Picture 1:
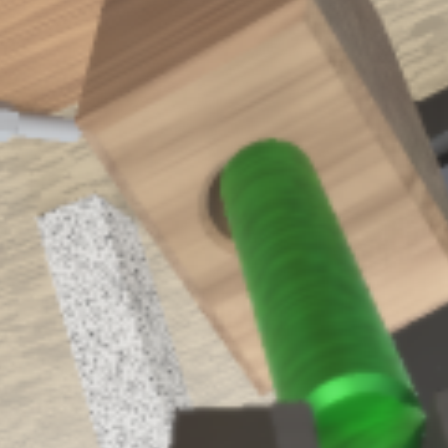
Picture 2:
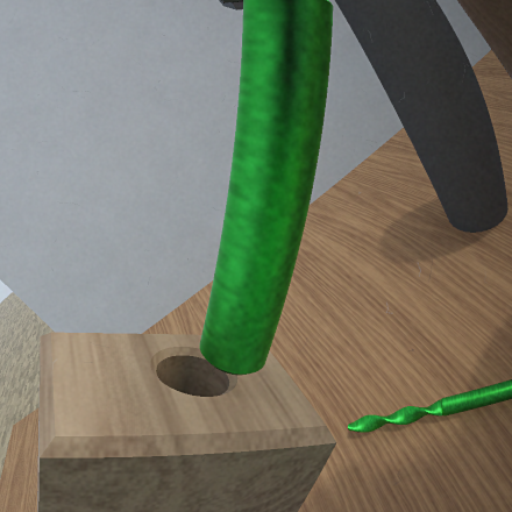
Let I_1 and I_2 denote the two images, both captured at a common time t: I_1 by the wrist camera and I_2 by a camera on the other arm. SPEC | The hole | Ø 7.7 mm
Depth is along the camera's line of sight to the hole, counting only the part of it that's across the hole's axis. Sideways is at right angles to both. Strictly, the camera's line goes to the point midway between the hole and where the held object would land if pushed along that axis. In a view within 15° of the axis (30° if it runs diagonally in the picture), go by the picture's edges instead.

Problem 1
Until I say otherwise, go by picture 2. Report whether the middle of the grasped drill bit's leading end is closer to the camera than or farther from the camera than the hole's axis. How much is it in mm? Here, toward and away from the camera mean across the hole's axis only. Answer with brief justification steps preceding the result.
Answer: Picture 2: leading end at (231, 357), hole at (194, 369)
Picture 1: leading end at (266, 179), hole at (260, 205)
Let g be the gap along the axis, d the offset away from picture 2's camera, and s the offset to the right in picture 2
s ≈ 3.3 mm
In picture 2 it looks 2.0 mm out along the axis: 0.86 g + 0.51 d - 0.02 s = 2.0
In picture 1 it looks 0.6 mm across the axis (right is positive): -1.0 d + 0.03 s = 0.6
Solving: g = 2.7 mm, d = -0.5 mm
Final answer: Closer, 0.5 mm
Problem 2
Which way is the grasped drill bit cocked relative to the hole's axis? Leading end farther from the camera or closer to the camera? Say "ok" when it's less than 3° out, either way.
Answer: Farther
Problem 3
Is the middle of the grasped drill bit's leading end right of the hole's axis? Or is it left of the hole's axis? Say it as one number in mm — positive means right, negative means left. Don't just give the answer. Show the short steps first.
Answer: Leading end at (231, 357), hole at (194, 369)
Gap along the axis ≈ 2.6 mm
Pushed straight in, it lands at (225, 380)
Its miss has a component of 32.1 px right
Scale that way ≈ 9.87 px/mm
Offset = 32.1 / 9.87 = 3.3 mm
Final answer: 3.3
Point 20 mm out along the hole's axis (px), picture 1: (271, 351)
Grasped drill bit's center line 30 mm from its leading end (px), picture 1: (350, 414)
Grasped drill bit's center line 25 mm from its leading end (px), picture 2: (284, 79)
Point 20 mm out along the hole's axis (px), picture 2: (230, 164)
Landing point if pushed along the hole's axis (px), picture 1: (265, 164)
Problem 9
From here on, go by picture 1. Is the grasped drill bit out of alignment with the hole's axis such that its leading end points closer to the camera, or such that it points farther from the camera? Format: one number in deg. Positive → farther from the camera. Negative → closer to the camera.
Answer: 1
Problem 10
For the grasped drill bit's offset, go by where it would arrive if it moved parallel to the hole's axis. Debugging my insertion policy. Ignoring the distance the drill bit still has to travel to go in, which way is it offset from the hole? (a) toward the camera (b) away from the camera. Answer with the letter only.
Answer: a
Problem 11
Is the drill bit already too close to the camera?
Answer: Yes
